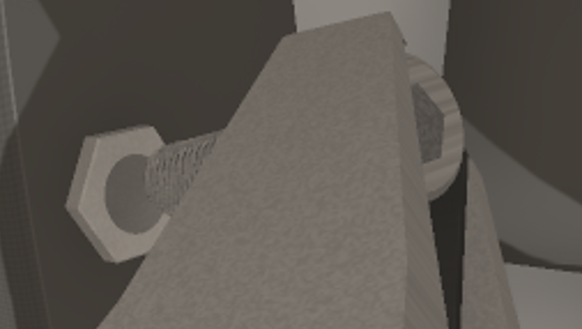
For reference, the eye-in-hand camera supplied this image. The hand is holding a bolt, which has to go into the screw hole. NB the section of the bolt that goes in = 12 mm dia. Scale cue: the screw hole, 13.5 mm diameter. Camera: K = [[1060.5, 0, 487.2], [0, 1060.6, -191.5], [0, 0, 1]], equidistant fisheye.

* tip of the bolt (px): [175, 181]
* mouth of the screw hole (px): [136, 194]
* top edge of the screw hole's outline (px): [139, 154]
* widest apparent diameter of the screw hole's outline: 80 px
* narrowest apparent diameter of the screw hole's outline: 62 px
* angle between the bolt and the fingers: 72 deg
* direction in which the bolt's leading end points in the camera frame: [-0.71, 0.37, 0.60]
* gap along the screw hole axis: 11 mm
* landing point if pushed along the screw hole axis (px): [130, 176]

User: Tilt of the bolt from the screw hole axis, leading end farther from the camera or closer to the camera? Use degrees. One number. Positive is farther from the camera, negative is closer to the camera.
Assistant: 13

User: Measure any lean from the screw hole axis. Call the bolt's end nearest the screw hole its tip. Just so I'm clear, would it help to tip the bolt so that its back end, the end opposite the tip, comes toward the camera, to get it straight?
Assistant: No

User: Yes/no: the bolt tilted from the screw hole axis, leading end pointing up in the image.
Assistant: no

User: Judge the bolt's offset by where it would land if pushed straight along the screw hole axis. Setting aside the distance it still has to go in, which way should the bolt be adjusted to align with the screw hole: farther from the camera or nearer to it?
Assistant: Farther

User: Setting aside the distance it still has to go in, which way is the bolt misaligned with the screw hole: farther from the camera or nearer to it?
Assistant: Nearer

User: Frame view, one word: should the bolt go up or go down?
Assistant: down

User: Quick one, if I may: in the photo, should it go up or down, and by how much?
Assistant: Down, 3 mm
